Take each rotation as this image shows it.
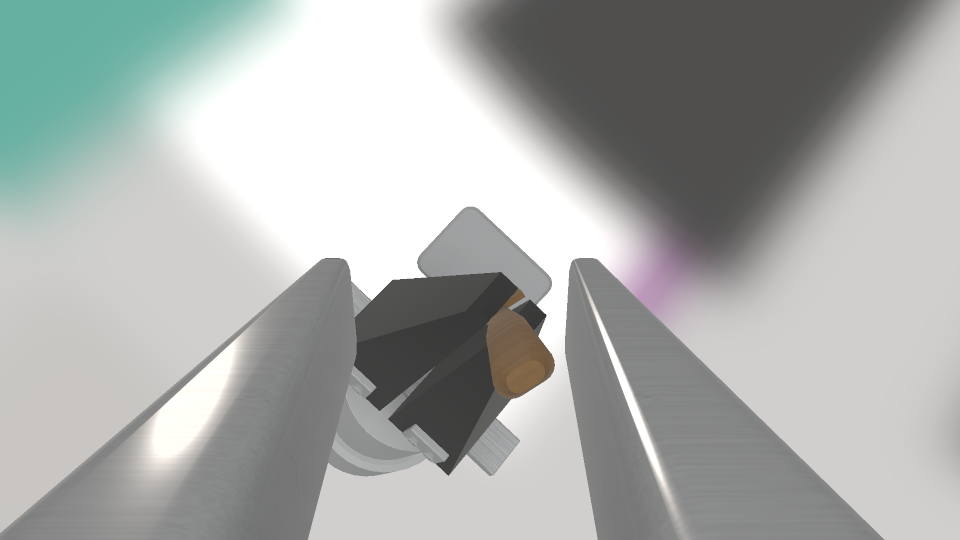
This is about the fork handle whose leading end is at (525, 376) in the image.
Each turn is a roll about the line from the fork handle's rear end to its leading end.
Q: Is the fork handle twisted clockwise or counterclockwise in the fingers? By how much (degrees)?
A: 14 degrees clockwise

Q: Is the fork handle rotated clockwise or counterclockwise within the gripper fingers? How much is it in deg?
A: 14 degrees clockwise
